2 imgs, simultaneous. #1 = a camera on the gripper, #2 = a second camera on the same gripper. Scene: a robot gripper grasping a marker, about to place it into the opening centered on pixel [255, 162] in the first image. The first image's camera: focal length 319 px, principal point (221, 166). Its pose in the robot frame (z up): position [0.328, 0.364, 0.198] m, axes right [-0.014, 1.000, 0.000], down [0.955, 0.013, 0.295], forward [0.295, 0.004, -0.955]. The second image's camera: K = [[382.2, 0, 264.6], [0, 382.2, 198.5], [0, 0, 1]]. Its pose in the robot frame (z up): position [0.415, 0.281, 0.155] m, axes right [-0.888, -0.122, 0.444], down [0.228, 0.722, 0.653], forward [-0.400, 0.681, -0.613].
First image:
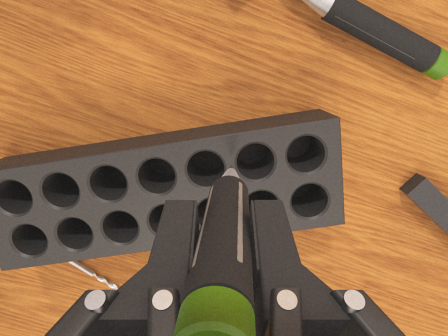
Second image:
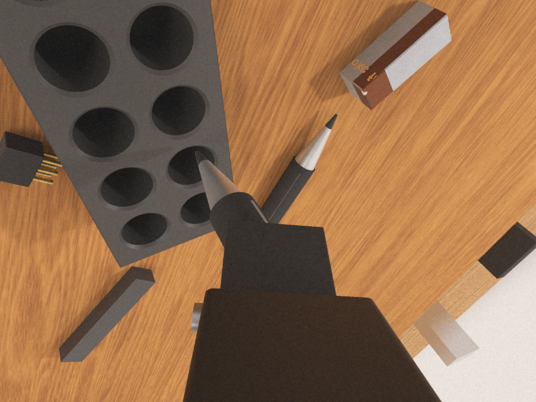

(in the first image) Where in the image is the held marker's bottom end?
(231, 166)
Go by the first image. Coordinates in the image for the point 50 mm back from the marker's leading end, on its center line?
(227, 209)
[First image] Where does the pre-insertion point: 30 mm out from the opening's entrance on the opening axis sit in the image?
(262, 181)
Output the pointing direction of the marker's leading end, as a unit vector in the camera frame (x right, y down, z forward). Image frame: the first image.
[0.06, -0.30, 0.95]
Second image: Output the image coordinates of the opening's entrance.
(192, 167)
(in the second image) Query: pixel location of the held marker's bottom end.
(196, 152)
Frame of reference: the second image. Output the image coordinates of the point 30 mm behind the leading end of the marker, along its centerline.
(226, 201)
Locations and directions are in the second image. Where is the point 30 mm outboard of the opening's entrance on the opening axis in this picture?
(219, 217)
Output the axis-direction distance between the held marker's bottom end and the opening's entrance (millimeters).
6.7 mm
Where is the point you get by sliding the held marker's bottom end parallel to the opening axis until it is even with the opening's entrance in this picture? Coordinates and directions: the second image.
(191, 142)
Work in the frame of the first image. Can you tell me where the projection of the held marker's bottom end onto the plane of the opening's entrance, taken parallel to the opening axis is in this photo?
(231, 163)
